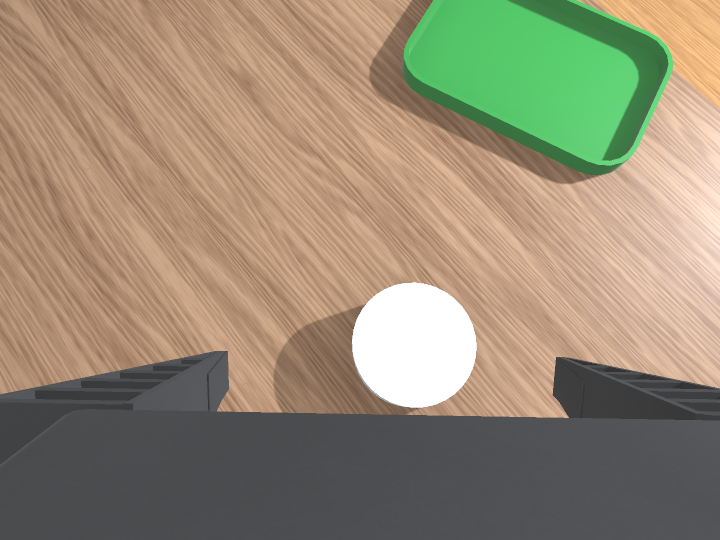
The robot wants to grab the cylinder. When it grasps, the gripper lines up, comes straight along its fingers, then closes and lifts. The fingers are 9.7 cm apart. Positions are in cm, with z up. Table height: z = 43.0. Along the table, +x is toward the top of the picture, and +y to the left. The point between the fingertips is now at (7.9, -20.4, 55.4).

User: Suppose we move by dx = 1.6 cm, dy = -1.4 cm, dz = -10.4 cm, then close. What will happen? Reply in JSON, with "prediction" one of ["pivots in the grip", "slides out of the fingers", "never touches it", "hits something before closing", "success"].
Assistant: {"prediction": "success"}

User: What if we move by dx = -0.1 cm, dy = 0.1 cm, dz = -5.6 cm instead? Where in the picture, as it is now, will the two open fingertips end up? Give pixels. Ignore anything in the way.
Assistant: (260, 381) and (498, 386)

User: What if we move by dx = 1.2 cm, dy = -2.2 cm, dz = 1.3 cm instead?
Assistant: (298, 324) and (646, 330)

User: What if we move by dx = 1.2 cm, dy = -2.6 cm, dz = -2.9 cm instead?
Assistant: (322, 342) and (590, 347)

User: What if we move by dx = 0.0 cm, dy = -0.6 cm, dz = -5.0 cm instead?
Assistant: (277, 378) and (520, 382)

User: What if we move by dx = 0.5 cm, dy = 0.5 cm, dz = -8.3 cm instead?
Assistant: (264, 370) and (472, 373)

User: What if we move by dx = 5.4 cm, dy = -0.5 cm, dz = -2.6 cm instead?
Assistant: (269, 229) and (525, 234)

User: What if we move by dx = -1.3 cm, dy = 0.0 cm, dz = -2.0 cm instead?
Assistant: (241, 412) and (534, 418)
